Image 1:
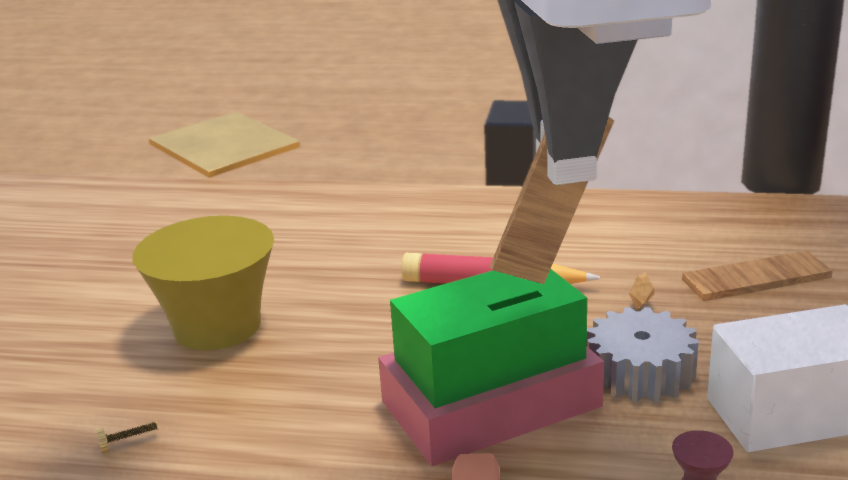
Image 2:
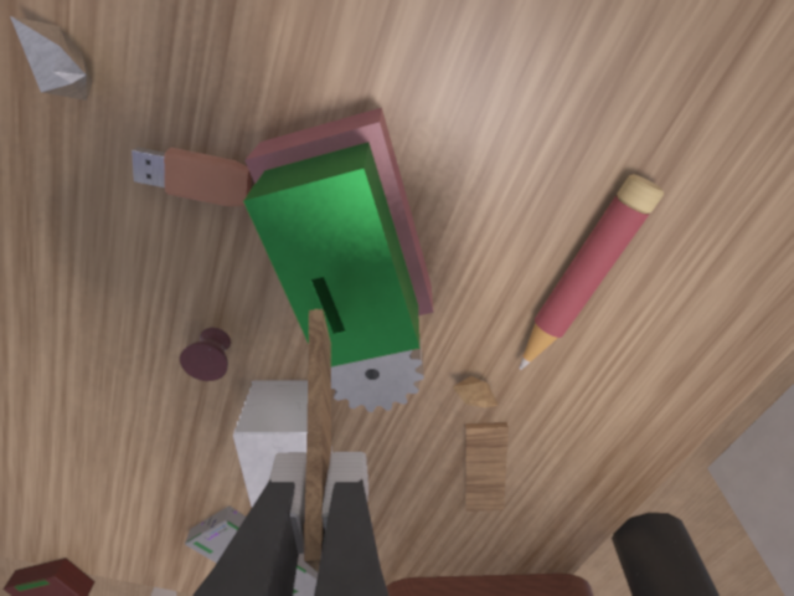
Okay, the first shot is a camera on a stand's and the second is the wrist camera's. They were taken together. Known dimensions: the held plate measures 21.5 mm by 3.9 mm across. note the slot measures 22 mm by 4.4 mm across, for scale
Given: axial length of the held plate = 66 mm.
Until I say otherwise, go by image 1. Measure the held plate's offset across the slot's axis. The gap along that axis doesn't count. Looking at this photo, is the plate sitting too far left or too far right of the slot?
It's sitting too far right.
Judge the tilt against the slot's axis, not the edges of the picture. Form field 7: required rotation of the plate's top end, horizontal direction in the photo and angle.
Left, 23°
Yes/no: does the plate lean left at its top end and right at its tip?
no
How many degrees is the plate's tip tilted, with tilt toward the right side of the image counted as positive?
-23°
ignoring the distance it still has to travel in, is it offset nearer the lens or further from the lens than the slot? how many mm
nearer the lens, 1.0 mm
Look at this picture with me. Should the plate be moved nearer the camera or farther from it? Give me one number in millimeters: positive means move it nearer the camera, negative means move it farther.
-1.0 mm
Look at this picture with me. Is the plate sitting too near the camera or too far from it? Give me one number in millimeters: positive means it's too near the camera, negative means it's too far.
+1.0 mm
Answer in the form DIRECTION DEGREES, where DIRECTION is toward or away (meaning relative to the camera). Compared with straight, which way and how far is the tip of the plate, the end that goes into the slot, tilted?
toward 11
